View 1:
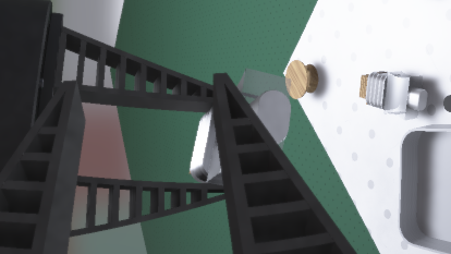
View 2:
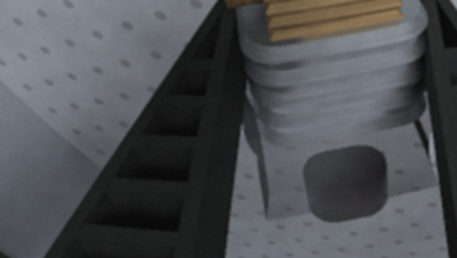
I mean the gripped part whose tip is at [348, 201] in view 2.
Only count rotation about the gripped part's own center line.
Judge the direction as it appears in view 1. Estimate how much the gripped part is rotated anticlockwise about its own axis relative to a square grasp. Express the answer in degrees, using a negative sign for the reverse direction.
-12
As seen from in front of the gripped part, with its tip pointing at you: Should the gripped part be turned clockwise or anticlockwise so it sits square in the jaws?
anticlockwise
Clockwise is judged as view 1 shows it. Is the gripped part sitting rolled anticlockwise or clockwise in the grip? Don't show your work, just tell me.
clockwise
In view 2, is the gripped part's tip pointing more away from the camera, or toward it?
away
